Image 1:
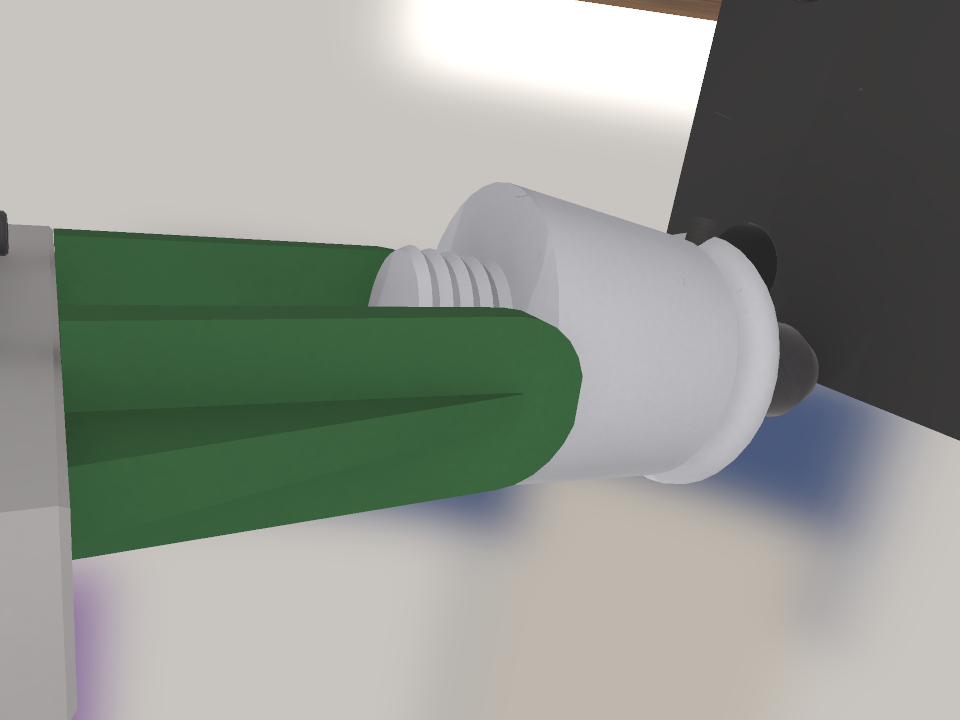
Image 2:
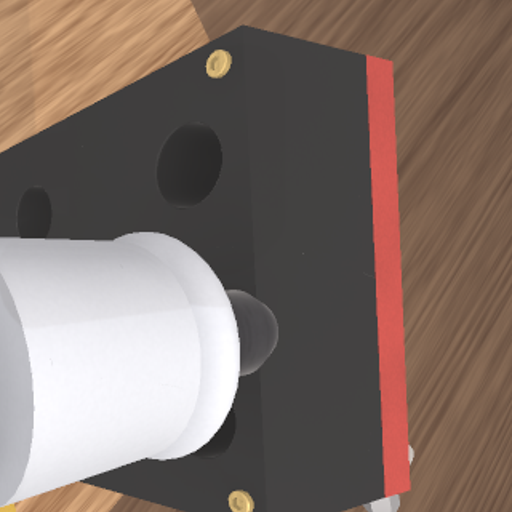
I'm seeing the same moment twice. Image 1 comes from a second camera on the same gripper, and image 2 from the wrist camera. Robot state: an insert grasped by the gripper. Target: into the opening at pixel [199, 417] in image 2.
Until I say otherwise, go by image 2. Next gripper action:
Swing the insert's tail end 2° up in the image and 3° towards the camera, pivoting on its tip. Move the insert 16.5 mm down in the image and 17.6 mm away from the camera. Then guide it straight in.
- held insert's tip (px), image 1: (789, 371)
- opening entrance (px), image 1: (737, 269)
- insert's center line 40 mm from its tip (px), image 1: (613, 350)
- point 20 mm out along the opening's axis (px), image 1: (662, 260)
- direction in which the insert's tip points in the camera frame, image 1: [0.88, 0.09, 0.46]
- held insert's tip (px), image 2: (251, 330)
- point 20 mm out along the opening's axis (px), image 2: (132, 429)
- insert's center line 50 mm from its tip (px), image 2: (38, 362)
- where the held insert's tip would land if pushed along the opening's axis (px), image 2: (255, 330)
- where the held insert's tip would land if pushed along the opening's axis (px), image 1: (794, 371)
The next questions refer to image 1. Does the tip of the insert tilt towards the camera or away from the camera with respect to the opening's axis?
towards
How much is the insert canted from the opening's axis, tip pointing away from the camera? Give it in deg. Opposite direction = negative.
-2
